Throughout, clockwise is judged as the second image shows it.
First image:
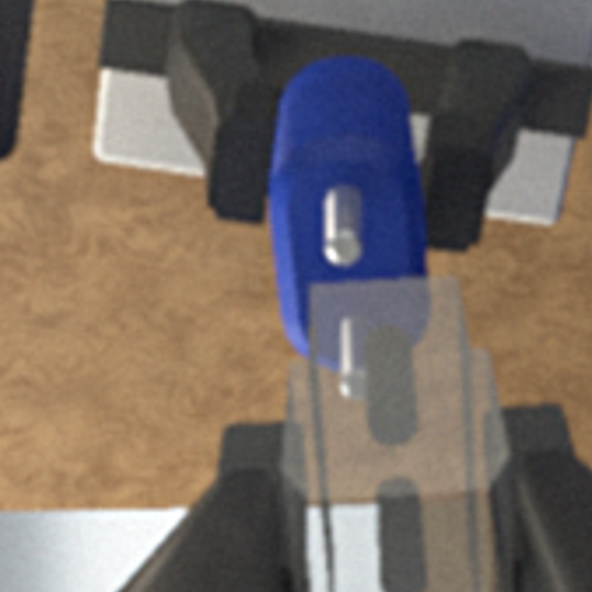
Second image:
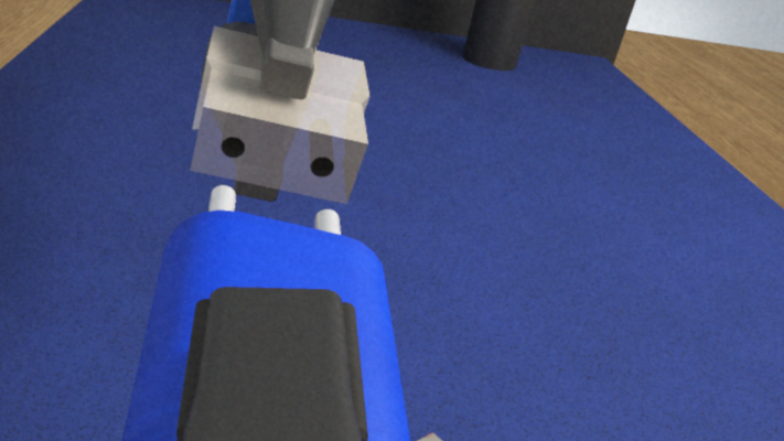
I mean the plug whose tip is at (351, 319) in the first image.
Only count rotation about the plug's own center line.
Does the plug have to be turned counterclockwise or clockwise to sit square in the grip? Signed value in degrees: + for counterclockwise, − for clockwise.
+14
